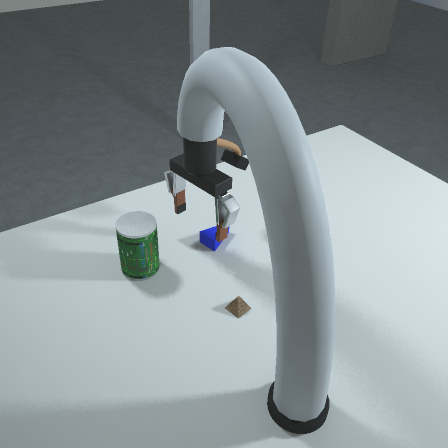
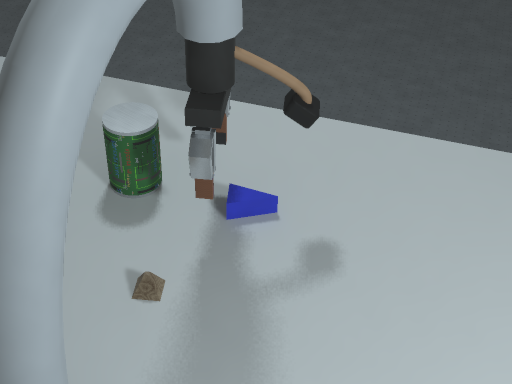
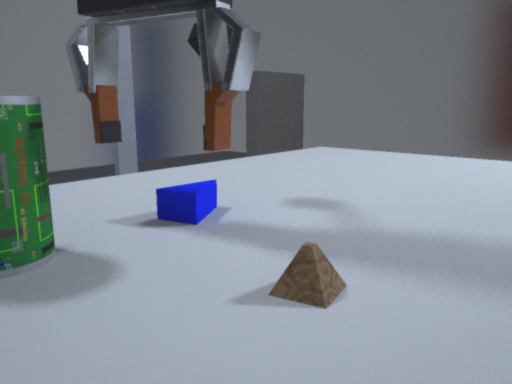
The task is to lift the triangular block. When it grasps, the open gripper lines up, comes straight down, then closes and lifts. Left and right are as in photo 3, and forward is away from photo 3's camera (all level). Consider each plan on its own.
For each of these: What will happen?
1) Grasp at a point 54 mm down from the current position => The fingers miss it, and close on air.
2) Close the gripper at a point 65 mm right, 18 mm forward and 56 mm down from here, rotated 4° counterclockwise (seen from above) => A finger hits the triangular block on the way in.
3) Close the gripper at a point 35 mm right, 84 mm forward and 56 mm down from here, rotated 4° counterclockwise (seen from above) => It's held firmly, and lifts cleanly.
